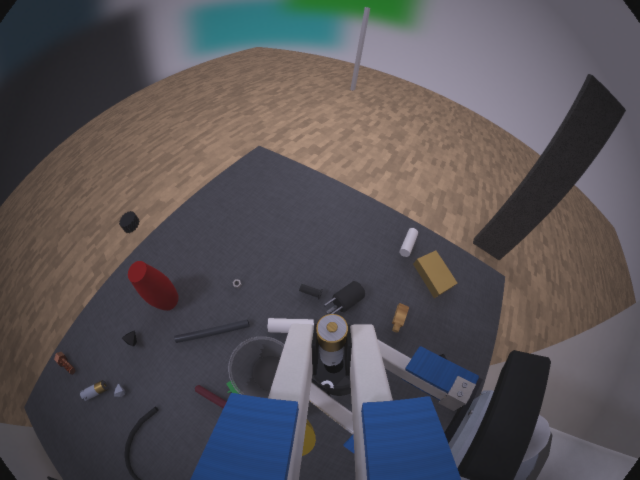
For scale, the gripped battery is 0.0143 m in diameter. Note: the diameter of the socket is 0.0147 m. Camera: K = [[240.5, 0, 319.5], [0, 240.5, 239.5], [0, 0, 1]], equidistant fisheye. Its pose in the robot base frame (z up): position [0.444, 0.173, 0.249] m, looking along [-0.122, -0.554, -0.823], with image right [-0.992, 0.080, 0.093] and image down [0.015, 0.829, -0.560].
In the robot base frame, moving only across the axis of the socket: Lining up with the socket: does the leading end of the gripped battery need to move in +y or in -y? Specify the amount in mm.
-y, 3 mm
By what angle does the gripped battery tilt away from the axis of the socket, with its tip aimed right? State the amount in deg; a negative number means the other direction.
-3
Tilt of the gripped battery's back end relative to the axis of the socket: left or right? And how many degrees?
Right, 3°
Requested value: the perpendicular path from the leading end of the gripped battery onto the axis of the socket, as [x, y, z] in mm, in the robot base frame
[-0.3, -3.4, -0.8]
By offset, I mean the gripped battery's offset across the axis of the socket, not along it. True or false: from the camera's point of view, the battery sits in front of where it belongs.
True
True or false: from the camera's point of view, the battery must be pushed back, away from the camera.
True
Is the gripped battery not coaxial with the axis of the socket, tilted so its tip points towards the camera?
No
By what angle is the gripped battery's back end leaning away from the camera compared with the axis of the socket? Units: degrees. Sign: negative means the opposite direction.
-5
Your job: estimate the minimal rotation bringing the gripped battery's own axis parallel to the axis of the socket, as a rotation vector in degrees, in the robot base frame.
[5, 3, 0]
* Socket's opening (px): [333, 364]
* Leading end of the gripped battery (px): [331, 355]
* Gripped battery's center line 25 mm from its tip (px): [331, 344]
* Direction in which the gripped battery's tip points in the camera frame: [0.04, 0.67, 0.74]
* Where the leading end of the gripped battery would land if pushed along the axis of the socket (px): [334, 368]
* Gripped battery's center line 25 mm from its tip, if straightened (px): [328, 340]
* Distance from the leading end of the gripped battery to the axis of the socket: 3 mm
